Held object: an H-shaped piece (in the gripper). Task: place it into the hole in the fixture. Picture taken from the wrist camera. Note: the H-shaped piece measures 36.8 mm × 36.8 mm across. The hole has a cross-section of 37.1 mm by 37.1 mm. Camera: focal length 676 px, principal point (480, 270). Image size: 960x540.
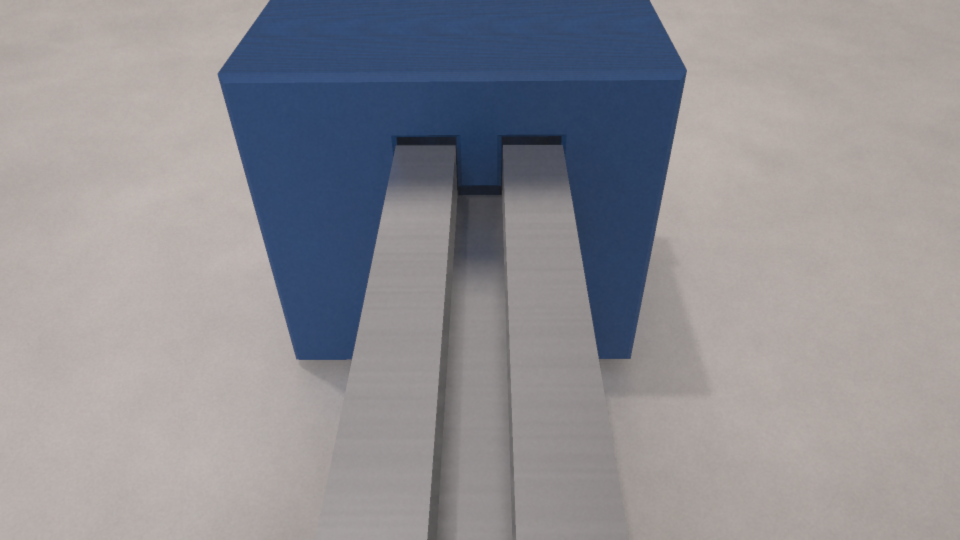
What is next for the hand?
It's lined up and straight, so slide it straight in.

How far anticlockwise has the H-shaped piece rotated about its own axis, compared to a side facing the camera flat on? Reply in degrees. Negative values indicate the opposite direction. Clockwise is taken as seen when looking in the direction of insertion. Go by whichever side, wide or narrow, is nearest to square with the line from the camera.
1
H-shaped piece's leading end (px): (480, 210)
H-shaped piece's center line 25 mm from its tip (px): (479, 279)
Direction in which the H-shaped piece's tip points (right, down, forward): [0.01, -0.65, 0.76]
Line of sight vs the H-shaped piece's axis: 35°
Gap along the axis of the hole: 1.3 mm
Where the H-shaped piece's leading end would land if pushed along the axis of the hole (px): (480, 207)
